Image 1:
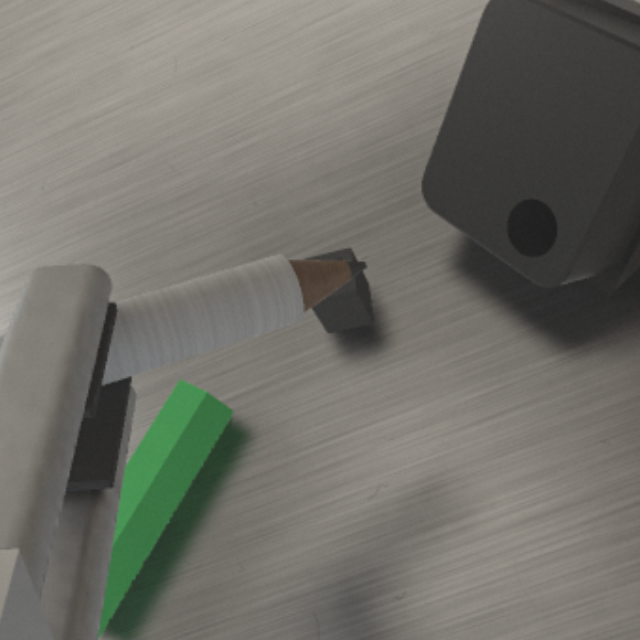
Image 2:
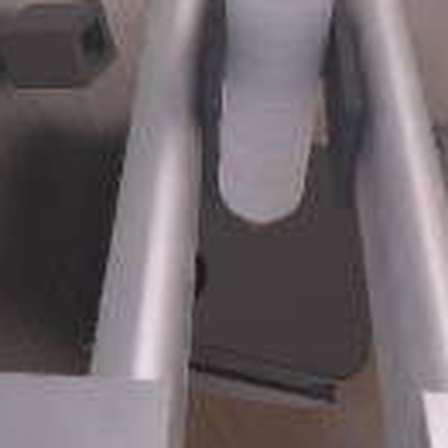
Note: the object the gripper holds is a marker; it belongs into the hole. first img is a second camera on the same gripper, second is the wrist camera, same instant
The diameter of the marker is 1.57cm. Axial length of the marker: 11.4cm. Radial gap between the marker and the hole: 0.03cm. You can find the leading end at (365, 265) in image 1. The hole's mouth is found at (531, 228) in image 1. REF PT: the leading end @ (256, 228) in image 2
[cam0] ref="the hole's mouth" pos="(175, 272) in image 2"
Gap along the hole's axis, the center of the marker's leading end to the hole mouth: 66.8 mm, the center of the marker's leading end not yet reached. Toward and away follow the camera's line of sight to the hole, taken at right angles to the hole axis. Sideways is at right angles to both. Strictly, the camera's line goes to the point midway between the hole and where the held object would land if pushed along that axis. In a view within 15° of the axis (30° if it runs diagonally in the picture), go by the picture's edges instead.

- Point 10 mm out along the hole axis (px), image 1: (510, 232)
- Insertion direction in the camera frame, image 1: [0.76, -0.18, 0.63]
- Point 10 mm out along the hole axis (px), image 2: (185, 266)
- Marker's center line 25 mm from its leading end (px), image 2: (262, 167)
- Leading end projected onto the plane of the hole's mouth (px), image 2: (173, 276)
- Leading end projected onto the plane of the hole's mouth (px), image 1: (534, 231)
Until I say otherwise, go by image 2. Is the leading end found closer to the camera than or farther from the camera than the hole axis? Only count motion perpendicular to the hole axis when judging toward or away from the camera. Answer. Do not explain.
Closer
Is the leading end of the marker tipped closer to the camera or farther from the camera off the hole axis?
Farther
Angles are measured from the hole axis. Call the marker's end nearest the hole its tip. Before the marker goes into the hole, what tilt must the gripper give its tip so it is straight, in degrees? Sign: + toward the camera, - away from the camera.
+5°
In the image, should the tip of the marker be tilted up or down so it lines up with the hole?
up
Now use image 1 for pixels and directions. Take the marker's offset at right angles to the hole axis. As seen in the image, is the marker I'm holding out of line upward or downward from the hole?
downward
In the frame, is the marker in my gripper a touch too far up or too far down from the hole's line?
down
